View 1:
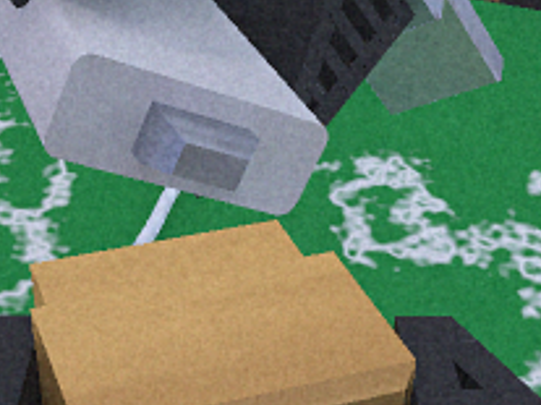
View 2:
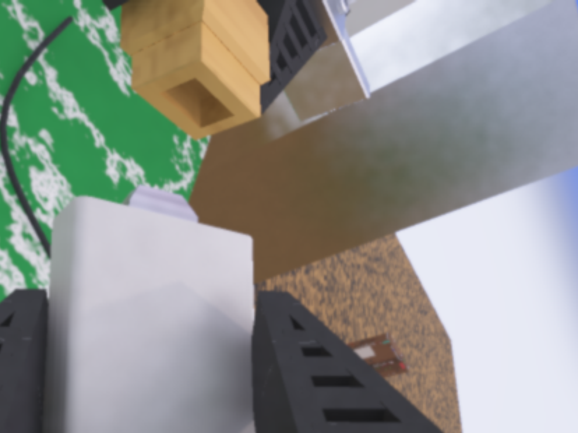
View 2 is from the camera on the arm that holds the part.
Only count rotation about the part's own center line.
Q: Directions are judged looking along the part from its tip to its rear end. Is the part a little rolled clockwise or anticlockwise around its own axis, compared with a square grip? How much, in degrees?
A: anticlockwise, 28°

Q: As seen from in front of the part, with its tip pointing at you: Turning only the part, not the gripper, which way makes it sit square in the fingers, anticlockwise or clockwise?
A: clockwise

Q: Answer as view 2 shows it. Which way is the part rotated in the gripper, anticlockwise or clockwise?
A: clockwise

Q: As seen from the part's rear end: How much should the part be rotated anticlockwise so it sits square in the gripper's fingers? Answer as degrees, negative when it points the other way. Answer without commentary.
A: 28
